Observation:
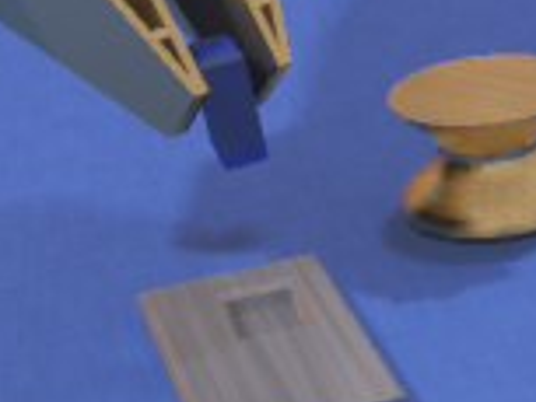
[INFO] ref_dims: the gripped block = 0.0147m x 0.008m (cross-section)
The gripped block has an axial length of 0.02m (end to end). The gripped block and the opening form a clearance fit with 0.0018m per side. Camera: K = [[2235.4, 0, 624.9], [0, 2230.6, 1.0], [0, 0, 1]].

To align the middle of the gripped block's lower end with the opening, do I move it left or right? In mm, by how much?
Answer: Right, 0.6 mm

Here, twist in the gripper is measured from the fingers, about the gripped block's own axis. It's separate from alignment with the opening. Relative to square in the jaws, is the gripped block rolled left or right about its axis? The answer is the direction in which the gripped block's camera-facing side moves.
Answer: Left

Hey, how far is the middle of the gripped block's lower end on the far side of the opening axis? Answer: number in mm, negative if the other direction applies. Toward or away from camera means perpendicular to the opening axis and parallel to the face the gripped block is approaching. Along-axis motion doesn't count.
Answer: 5.6

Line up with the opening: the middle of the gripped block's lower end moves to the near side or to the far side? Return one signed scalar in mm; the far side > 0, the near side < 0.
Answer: -5.6

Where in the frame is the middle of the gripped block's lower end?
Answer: (240, 153)

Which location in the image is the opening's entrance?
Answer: (266, 307)

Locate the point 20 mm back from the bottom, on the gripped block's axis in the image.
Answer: (214, 49)

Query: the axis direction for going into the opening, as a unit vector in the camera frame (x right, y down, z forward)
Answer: [0.08, 0.94, 0.32]

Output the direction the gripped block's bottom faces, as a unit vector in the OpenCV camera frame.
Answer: [0.17, 0.93, 0.32]

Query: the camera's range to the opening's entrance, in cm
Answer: 40.9 cm

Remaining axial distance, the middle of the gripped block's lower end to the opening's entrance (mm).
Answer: 27.9 mm

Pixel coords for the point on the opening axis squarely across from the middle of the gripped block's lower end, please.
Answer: (245, 164)

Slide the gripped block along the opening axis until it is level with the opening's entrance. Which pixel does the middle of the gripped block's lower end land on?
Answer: (260, 295)

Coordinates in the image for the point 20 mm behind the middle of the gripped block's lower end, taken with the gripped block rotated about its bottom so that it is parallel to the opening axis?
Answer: (224, 47)

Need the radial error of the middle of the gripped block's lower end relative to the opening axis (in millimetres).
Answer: 5.7 mm
